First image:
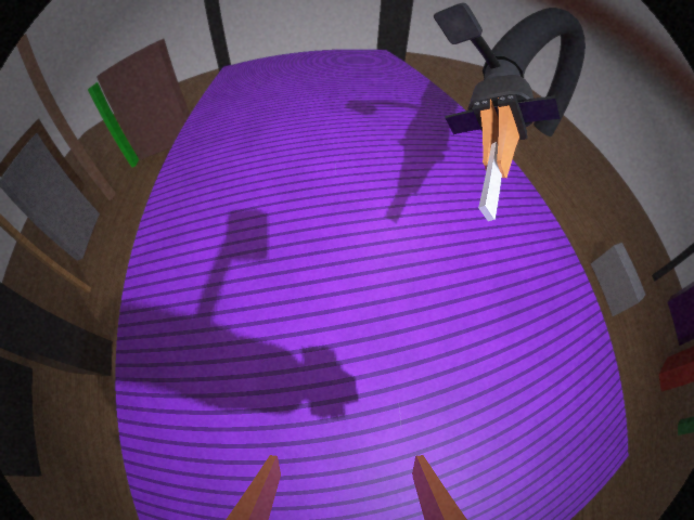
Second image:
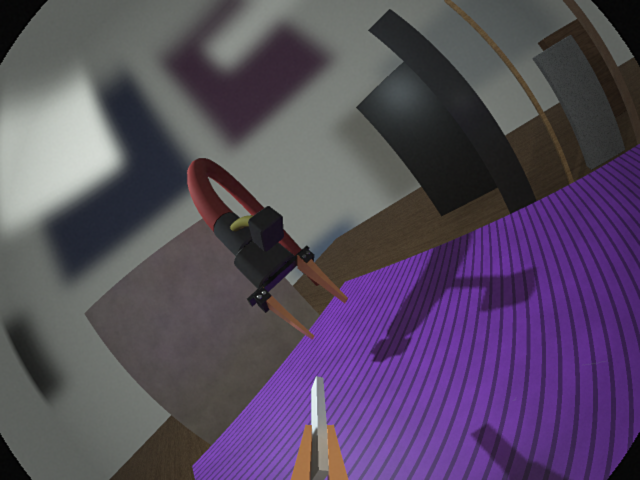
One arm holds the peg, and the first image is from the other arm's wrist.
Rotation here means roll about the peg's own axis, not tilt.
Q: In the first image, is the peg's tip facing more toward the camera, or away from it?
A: toward
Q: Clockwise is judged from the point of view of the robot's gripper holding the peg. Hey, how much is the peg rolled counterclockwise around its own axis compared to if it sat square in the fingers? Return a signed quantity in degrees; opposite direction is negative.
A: -17
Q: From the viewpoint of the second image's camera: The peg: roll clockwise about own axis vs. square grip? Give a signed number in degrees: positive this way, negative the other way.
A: 17
